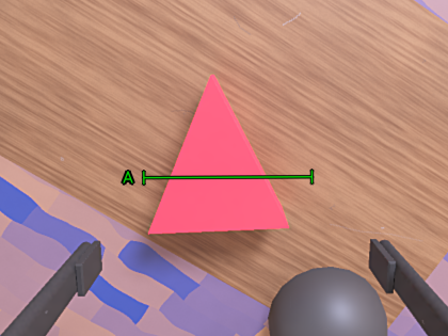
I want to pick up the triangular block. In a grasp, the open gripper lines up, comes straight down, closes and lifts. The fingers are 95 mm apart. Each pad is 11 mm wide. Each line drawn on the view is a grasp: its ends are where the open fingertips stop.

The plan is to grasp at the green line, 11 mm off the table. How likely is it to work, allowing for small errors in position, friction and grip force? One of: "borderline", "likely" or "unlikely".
likely
